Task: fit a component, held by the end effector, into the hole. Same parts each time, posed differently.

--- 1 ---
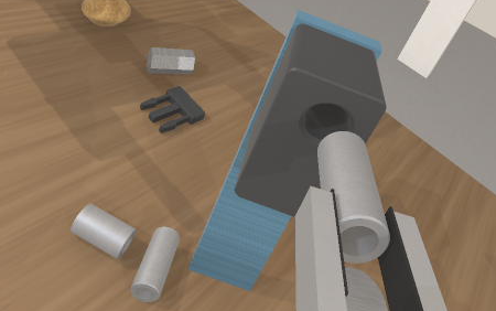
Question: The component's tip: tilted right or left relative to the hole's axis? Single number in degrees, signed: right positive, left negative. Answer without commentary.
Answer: -6

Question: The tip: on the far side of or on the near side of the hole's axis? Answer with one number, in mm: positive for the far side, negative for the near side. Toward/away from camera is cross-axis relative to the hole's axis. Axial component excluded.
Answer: +2.1

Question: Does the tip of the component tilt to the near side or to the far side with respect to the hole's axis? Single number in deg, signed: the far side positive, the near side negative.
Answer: +2

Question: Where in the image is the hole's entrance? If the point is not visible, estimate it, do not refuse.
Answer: (326, 125)

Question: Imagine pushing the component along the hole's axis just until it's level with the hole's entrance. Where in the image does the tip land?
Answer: (340, 130)

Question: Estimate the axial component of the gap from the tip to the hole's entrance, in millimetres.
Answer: 9.6

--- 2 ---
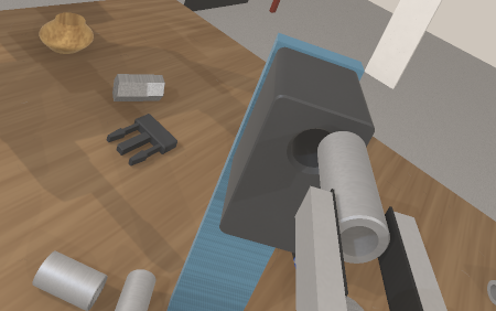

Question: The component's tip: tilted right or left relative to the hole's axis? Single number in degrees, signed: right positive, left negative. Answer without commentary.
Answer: 0

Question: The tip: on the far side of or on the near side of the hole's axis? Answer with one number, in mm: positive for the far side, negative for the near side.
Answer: -2.9

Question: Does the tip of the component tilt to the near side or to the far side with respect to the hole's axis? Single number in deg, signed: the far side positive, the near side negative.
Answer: 0

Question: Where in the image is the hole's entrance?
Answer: (315, 151)

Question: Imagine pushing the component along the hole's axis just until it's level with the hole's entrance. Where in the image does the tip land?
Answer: (339, 141)

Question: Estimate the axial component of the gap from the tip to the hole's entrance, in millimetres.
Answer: 4.6

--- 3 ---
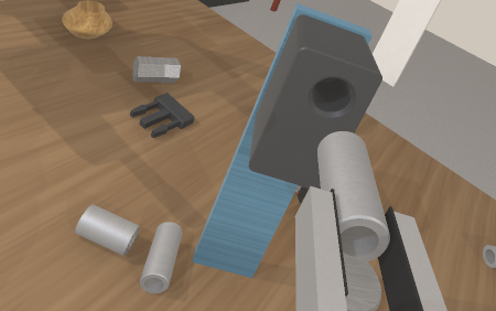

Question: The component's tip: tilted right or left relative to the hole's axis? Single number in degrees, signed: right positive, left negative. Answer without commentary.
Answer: 0

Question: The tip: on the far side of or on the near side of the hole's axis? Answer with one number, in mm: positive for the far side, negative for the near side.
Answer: 0.0

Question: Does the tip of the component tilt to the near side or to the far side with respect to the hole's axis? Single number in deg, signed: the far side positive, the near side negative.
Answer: 0

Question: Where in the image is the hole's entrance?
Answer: (331, 97)

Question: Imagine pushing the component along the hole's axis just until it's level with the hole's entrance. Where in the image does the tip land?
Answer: (331, 97)

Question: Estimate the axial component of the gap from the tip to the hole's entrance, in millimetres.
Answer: 29.6

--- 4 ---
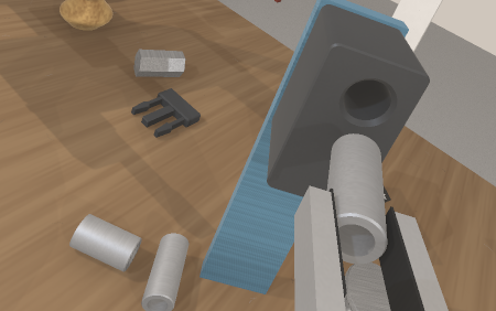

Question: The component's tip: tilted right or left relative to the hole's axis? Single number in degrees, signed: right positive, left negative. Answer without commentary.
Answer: +8

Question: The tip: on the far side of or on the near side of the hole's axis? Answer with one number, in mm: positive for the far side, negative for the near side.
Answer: +10.9

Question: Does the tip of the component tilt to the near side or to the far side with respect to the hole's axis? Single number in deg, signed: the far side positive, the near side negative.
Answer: +6

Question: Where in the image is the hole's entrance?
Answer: (368, 103)

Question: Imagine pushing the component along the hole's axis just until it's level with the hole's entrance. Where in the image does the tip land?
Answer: (351, 134)

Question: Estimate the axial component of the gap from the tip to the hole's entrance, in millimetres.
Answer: 9.1

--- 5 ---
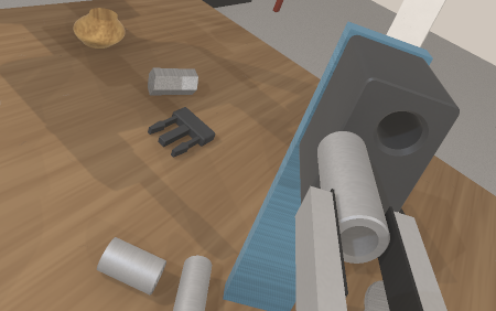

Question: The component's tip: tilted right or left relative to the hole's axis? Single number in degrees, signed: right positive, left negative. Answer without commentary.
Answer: 0

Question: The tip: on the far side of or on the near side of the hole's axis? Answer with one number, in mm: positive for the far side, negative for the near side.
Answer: -7.7

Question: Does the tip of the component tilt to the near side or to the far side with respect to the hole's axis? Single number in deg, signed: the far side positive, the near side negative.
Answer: 0

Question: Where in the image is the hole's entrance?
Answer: (400, 133)

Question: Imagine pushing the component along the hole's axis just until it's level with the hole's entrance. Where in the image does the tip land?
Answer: (337, 130)

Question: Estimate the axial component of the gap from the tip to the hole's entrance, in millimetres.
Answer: 10.1

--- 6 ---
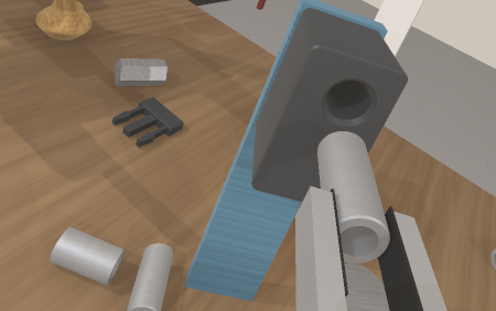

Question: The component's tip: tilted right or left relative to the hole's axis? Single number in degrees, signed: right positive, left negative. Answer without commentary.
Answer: +2

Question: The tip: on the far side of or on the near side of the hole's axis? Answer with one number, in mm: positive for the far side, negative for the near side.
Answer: +8.5

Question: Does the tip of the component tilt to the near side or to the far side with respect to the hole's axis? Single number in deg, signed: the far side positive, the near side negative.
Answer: +1

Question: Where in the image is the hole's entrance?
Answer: (349, 102)

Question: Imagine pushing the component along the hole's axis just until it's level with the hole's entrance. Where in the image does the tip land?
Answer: (336, 128)

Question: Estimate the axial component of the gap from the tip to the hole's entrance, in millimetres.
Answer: 11.1

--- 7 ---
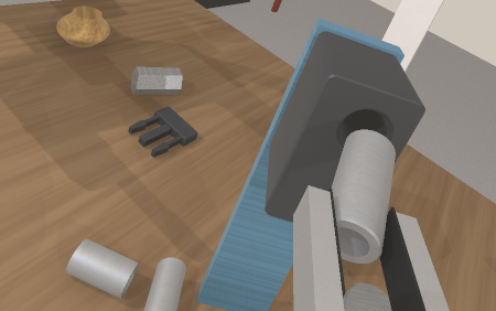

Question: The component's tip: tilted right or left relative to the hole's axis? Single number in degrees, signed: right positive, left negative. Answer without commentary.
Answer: +21

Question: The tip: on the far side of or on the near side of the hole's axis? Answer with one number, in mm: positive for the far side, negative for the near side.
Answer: -0.1

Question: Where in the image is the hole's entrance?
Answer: (364, 132)

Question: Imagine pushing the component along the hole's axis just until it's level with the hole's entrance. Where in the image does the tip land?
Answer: (364, 132)

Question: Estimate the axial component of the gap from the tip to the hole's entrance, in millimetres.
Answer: 8.1

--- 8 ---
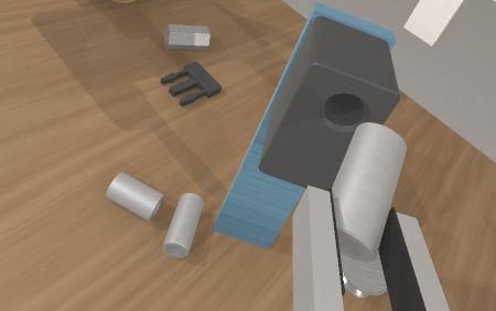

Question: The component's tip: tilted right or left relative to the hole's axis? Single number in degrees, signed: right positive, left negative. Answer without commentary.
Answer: +22

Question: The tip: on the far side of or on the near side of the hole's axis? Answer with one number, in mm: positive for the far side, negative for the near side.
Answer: -9.7

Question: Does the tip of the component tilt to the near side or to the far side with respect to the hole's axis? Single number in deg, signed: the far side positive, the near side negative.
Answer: -11

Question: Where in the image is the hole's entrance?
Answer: (344, 112)

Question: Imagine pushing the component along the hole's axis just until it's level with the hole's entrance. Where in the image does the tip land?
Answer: (374, 90)

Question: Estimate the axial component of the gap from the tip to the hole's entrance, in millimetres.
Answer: 22.2
